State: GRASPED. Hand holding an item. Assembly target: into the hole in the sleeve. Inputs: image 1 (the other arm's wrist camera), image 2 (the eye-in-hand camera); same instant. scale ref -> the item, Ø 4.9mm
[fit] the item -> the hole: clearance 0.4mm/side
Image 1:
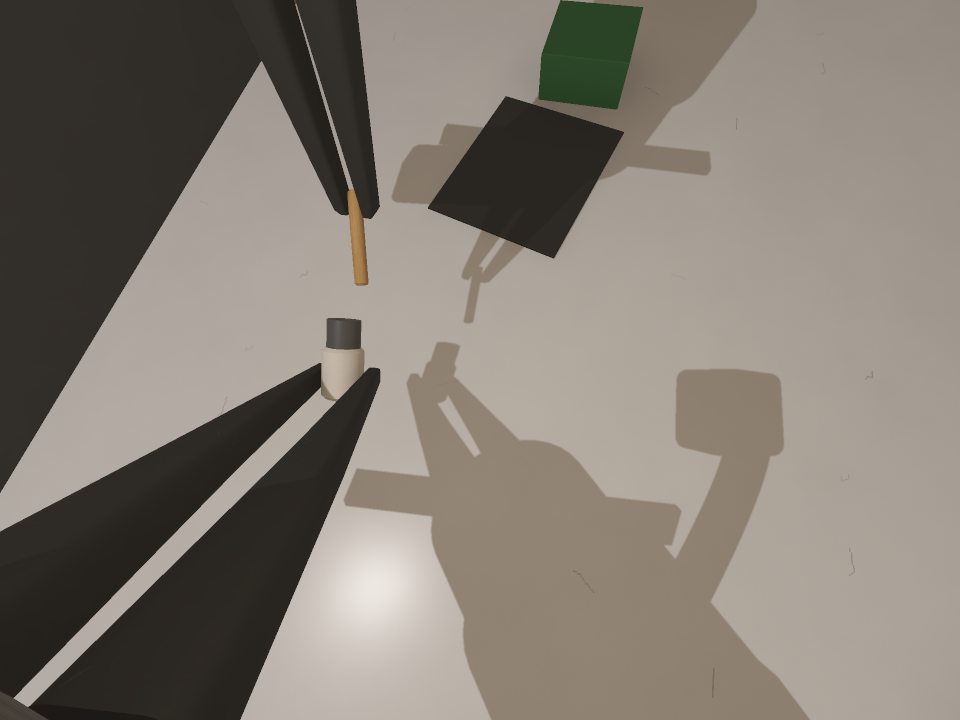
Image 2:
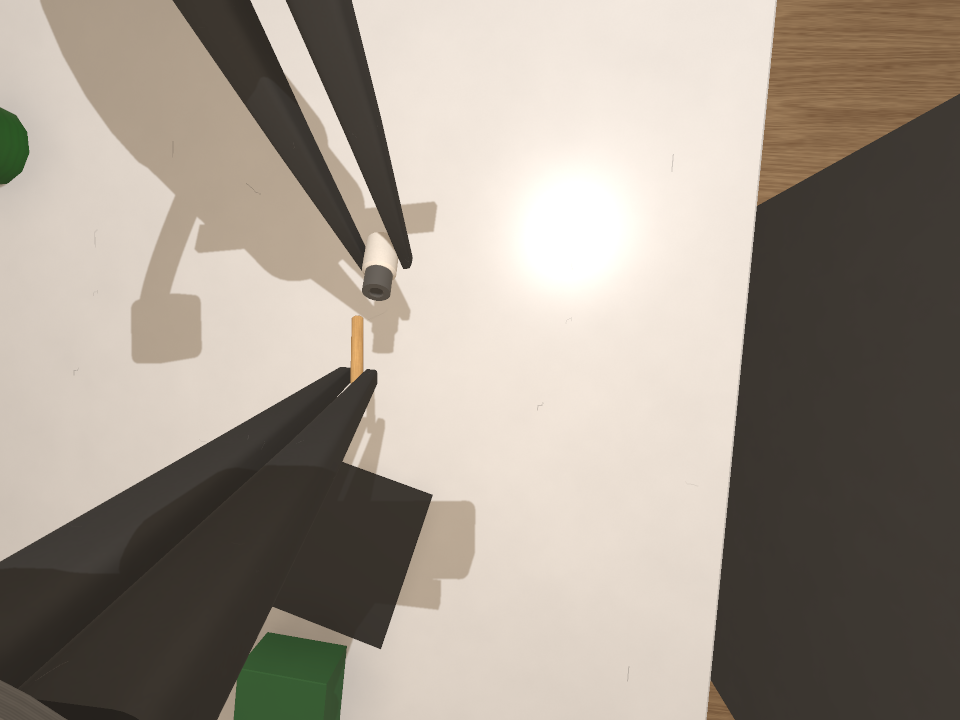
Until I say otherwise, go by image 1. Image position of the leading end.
(361, 285)

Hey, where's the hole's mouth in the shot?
(344, 319)

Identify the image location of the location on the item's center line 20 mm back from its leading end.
(357, 227)

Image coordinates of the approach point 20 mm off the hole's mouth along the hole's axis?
(345, 263)

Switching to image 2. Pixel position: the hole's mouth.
(376, 292)

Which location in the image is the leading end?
(357, 317)

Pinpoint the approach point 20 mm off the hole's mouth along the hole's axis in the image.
(370, 331)

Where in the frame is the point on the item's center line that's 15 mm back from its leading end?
(357, 348)

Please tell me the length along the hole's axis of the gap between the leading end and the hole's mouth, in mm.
13.0

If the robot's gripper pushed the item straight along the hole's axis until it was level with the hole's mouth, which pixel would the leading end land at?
(361, 292)

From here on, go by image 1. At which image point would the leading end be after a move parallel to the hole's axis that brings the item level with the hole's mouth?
(360, 321)

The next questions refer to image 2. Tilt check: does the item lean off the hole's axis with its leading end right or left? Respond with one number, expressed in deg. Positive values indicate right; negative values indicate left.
-7

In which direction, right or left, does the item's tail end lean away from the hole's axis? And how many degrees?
7 degrees right

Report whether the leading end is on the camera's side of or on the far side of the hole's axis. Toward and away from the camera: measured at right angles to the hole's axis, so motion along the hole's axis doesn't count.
far side

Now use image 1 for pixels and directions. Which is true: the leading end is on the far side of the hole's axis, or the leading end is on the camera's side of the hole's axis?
camera's side

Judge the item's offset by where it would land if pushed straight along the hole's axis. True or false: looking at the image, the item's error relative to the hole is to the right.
True

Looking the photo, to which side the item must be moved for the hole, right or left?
Left
